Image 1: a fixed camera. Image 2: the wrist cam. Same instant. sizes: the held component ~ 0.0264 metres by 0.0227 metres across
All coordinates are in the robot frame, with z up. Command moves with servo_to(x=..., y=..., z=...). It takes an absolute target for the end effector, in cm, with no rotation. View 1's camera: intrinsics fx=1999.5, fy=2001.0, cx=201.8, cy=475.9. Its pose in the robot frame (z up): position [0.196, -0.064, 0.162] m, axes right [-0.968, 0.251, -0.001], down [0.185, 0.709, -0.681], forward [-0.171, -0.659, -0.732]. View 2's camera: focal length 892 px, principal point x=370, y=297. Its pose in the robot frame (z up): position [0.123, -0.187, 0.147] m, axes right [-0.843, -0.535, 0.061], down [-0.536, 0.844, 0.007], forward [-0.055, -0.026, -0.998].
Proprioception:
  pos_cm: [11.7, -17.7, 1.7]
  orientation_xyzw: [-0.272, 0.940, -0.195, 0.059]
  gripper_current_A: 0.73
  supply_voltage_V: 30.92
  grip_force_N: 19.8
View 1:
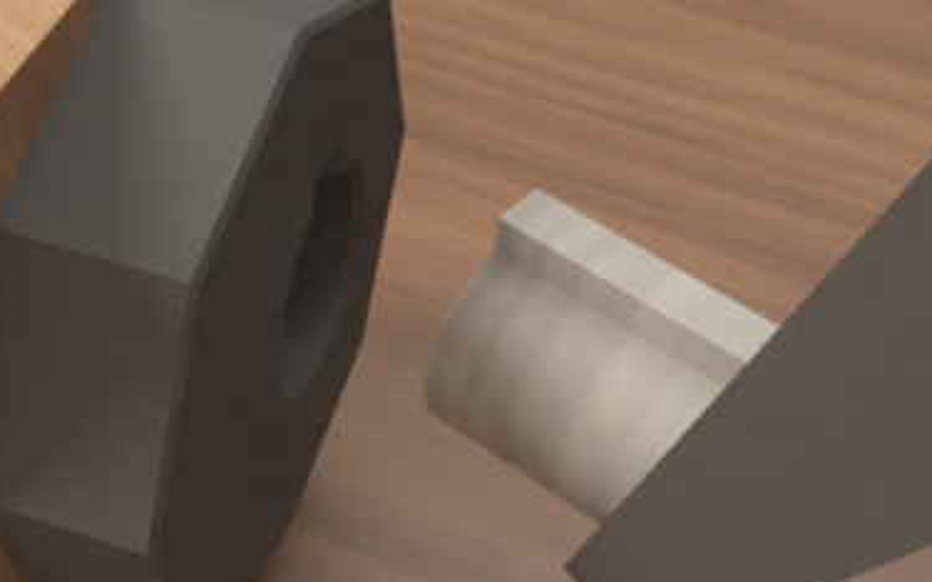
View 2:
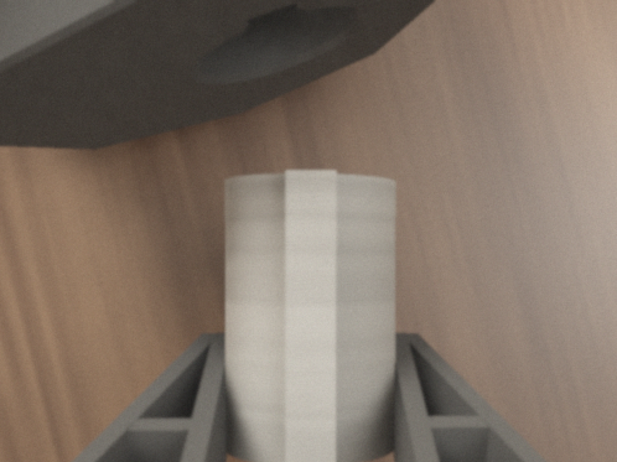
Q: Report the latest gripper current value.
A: 0.73 A
